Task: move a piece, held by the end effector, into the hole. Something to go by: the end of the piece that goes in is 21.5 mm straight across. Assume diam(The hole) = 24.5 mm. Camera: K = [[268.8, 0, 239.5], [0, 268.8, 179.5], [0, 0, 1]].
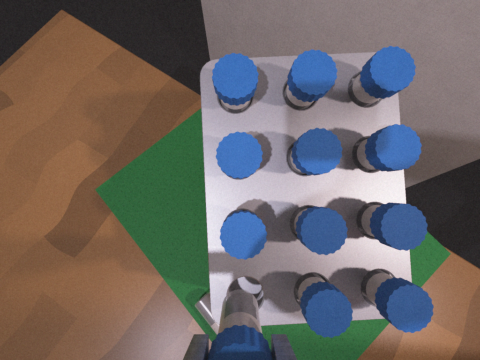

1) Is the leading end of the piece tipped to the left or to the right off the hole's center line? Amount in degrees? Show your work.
Leading end at (240, 306)
30 mm back along its center line: (240, 335)
If it were straight, that would be at (240, 333)
The difference has a component of 0.8 px to the left
At about 2.06 px/mm, that's 0.8 / 2.06 = 0.4 mm
Its back end leans asin(0.4 / 30) = 1° that way, so its leading end points to the right
=> 1° right

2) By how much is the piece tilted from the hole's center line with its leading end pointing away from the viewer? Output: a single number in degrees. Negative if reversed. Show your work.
If it were straight, the piece would be seen about 23° from end-on
It's seen about 25° from end-on
Its back end leans 25 - 23 = 2° away from the viewer, so its leading end points toward the viewer
=> -2

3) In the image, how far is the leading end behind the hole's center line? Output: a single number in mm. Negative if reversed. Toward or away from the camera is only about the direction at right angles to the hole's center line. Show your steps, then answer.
Leading end at (240, 306), hole at (245, 295)
Gap along the axis ≈ 21.7 mm
Pushed straight in, it lands at (239, 292)
Its miss has a component of 3.0 px toward the viewer
Scale that way ≈ 1.5 px/mm
Offset = 3.0 / 1.5 = 2.0 mm
=> -2.0
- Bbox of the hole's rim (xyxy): [227, 277, 263, 313]
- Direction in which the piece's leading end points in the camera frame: [0.00, 0.00, 1.00]
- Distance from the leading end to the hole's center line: 4.5 mm
